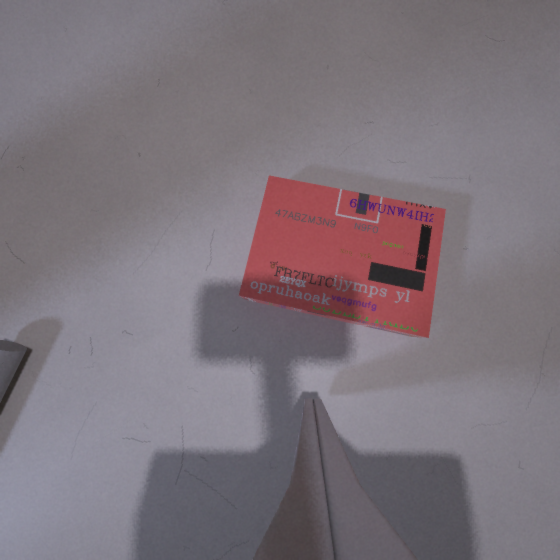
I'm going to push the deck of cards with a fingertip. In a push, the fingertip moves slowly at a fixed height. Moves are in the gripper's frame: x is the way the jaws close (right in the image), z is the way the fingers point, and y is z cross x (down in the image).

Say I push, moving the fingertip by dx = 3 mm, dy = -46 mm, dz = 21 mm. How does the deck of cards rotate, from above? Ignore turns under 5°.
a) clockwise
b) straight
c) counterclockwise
a
